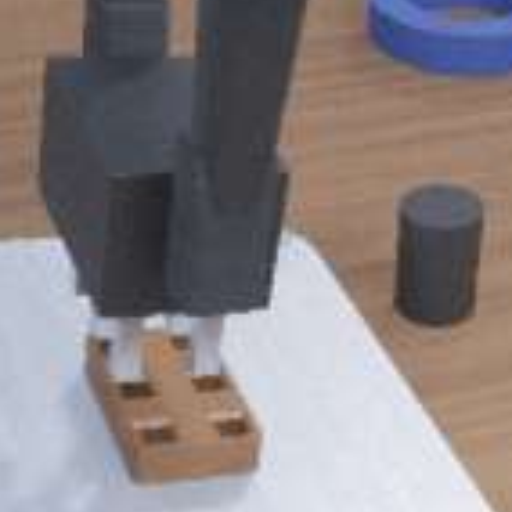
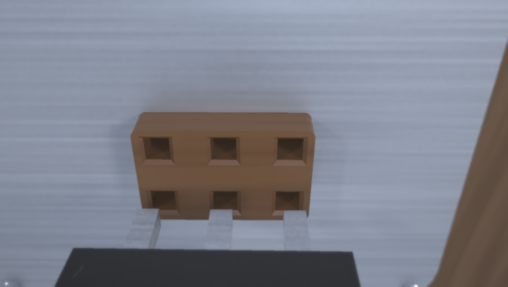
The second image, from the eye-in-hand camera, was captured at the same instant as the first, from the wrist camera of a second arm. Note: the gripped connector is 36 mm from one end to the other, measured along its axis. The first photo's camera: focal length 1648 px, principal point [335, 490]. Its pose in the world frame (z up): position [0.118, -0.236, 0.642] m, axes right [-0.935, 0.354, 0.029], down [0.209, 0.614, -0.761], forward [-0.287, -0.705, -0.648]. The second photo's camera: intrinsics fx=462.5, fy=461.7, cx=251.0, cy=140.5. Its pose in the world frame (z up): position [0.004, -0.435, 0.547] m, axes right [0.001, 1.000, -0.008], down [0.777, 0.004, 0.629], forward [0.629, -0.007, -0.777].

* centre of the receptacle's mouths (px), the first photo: [172, 383]
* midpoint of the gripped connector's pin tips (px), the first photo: [141, 327]
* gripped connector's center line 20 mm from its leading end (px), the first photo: [153, 211]
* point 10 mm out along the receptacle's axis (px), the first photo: [177, 330]
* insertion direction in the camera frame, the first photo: [-0.14, 0.78, 0.61]
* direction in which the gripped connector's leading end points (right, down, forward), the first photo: [-0.16, 0.79, 0.59]
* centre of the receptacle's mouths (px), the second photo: [224, 178]
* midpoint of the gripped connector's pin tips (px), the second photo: [222, 244]
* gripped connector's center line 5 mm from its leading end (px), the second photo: [220, 266]
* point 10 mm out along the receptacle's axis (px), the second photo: [220, 213]
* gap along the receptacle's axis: 11.2 mm
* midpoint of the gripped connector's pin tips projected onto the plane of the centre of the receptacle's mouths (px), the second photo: [226, 203]
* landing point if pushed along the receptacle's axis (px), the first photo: [136, 387]
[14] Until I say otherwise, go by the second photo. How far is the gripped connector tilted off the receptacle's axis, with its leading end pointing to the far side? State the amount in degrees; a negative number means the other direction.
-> 1
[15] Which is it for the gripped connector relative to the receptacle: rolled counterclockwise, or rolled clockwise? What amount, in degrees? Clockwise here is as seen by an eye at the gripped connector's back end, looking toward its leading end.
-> 0°
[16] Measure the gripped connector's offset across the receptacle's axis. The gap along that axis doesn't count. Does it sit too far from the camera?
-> Yes.
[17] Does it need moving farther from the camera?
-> No.
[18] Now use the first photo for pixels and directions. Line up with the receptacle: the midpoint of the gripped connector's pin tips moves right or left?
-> right
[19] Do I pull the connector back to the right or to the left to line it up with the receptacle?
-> right
